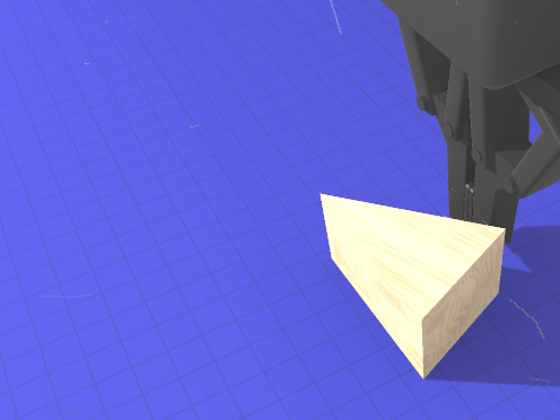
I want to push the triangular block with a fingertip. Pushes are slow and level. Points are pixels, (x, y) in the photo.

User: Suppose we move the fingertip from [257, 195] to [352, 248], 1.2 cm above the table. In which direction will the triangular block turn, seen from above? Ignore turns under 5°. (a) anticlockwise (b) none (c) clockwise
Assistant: b

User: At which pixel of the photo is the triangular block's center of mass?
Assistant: [415, 277]

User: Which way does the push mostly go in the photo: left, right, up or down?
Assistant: right
